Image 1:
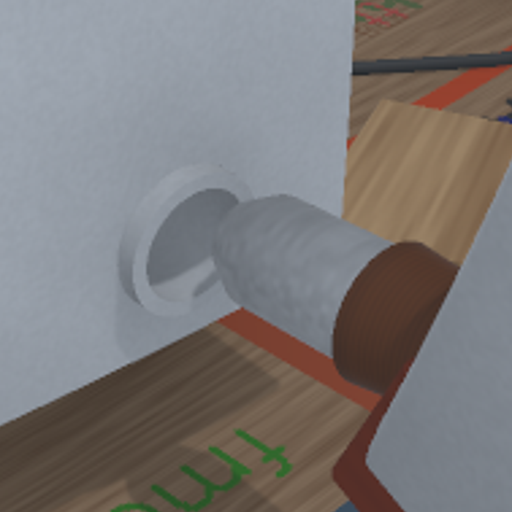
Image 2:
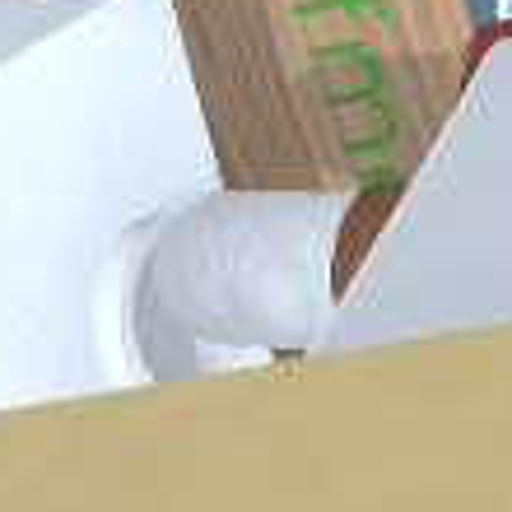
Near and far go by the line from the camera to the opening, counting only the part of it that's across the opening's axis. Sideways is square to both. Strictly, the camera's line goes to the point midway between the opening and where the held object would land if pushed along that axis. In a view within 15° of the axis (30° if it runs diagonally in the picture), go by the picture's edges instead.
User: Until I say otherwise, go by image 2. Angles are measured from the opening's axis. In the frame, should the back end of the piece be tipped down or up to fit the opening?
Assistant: up
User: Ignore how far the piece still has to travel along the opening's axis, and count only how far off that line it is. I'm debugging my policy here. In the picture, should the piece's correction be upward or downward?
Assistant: Downward
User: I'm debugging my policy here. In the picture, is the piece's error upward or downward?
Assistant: Upward
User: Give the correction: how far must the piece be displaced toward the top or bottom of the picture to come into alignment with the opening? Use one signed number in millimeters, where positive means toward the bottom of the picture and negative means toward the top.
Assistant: +3.8 mm
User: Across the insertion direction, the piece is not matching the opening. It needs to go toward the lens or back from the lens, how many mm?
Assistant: Back from the lens, 1.9 mm.
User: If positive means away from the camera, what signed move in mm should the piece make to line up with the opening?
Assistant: +1.9 mm
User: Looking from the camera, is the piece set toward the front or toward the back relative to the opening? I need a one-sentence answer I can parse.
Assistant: It is set toward the front.
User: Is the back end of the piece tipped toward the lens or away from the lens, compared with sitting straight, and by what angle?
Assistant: Toward the lens, 4.9°
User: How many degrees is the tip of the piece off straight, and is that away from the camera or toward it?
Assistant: 4.9°, away from the camera
